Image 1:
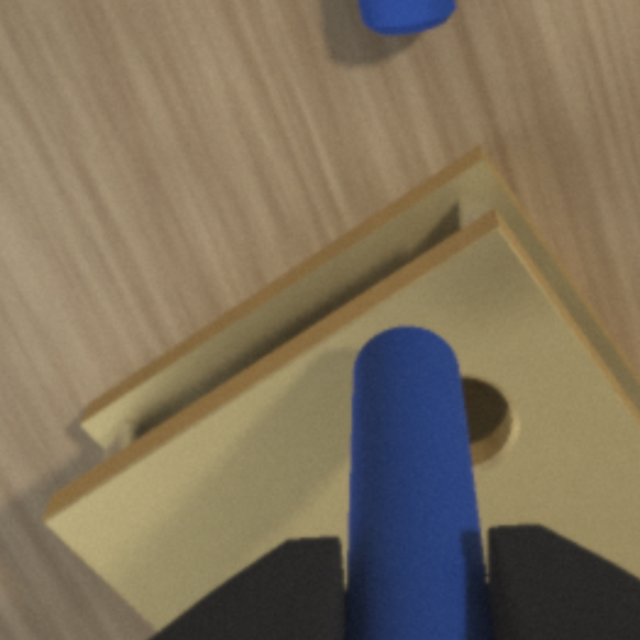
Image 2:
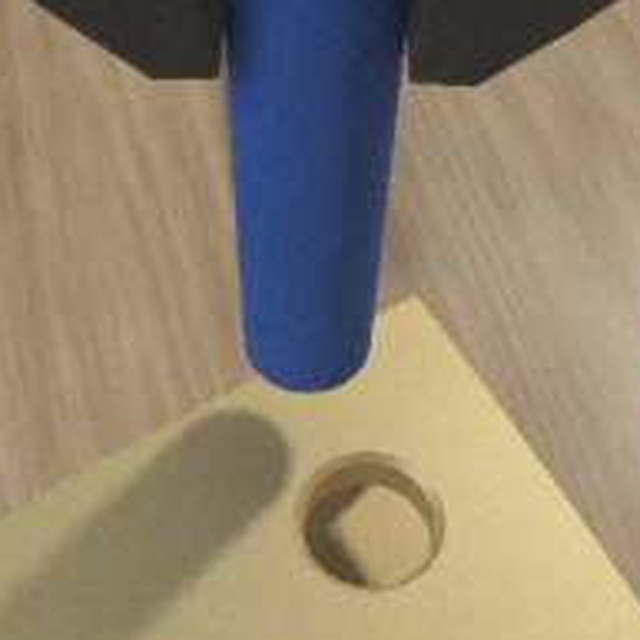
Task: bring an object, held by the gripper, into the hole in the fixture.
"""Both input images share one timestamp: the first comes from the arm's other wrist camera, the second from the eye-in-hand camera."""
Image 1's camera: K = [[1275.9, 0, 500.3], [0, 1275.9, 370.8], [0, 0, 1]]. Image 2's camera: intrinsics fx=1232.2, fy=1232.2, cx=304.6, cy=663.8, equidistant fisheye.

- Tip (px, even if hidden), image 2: (307, 345)
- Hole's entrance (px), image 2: (369, 520)
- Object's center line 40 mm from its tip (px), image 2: (313, 94)
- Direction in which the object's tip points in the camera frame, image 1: [-0.09, -0.45, 0.89]
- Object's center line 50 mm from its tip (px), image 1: (418, 608)
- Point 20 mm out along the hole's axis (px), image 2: (382, 442)
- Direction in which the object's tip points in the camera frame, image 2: [-0.01, 0.28, 0.96]
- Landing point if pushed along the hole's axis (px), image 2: (306, 393)
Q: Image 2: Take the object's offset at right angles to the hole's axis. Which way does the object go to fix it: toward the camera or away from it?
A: Toward the camera, 15.2 mm.
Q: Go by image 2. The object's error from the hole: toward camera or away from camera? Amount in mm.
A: Away from camera, 15.2 mm.
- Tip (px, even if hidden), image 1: (406, 368)
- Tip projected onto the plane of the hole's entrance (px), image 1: (404, 330)
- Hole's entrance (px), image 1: (460, 427)
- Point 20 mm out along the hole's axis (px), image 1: (470, 505)
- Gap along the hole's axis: 11.2 mm
